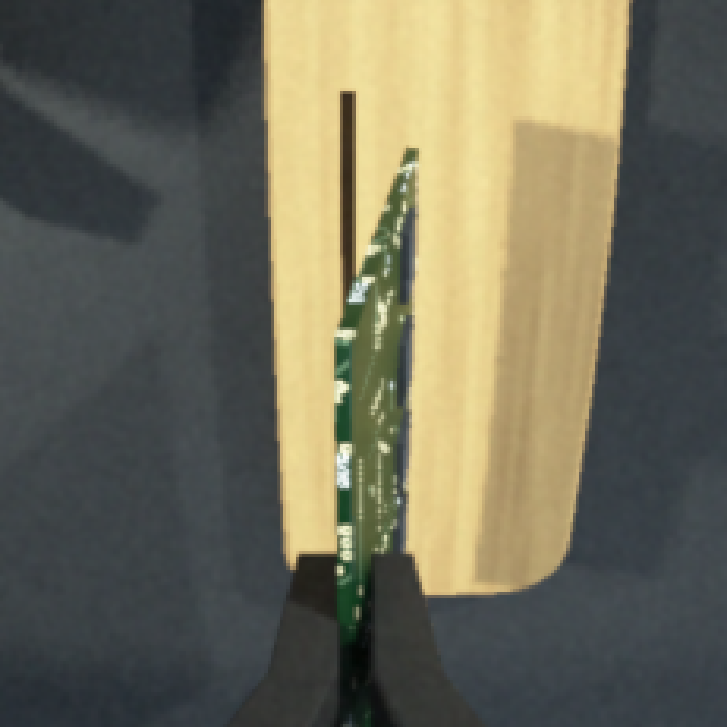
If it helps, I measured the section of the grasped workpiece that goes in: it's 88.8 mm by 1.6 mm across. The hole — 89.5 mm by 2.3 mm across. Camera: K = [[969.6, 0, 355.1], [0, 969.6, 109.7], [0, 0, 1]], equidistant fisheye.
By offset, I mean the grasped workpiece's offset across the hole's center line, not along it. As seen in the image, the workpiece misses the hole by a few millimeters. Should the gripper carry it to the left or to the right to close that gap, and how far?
To the left, 8.1 mm
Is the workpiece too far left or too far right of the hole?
right
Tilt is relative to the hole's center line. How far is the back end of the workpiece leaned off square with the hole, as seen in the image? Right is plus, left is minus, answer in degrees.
-10°
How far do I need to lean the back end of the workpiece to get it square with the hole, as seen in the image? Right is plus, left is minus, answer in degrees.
10°
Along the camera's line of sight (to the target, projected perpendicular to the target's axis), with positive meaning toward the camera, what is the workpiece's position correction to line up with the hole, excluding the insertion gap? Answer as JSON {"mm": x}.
{"mm": 1.5}
